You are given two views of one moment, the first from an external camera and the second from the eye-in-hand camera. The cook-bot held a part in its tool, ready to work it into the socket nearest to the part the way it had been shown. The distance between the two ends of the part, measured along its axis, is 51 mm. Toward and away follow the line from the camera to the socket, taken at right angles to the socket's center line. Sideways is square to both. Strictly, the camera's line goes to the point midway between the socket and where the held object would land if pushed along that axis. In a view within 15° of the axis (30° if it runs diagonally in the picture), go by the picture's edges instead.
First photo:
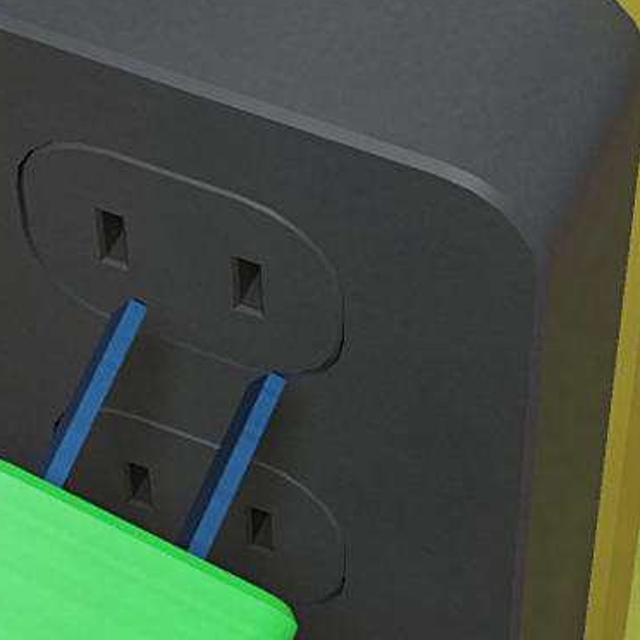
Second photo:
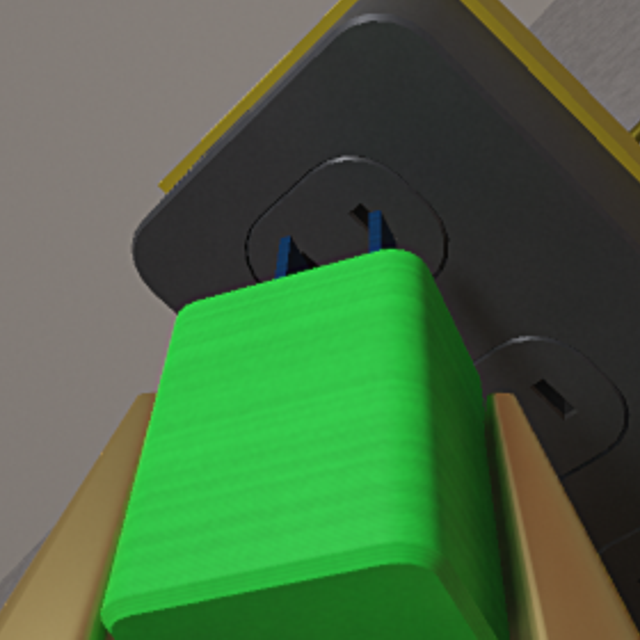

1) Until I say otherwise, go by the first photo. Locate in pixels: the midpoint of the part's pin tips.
[200, 342]
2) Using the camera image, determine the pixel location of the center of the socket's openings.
[179, 263]
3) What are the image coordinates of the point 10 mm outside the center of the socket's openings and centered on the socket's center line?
[126, 351]
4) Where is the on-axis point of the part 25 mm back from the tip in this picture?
[68, 623]
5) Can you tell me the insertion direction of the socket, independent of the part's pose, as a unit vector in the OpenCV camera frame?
[0.38, -0.70, 0.60]
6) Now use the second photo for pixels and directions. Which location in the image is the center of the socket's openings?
[343, 250]
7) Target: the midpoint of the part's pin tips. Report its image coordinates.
[338, 238]
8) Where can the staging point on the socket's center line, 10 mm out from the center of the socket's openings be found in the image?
[326, 288]
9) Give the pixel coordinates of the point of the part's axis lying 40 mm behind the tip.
[323, 532]
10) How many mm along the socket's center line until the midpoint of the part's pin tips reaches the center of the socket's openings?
9.3 mm
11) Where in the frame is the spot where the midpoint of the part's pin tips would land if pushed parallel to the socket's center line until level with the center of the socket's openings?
[354, 205]
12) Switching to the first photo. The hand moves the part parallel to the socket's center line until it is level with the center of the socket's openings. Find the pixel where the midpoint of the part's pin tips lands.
[249, 259]
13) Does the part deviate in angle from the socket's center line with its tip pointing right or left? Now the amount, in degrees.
left, 5°
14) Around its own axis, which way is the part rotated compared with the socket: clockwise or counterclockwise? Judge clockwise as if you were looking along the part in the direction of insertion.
clockwise
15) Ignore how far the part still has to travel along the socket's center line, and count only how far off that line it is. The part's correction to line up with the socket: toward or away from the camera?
Away
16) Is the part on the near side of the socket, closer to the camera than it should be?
Yes
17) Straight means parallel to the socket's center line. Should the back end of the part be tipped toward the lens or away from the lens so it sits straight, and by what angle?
Toward the lens, 16°
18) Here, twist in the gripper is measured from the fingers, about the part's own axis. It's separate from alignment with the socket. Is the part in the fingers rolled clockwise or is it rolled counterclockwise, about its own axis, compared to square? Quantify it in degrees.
counterclockwise, 21°
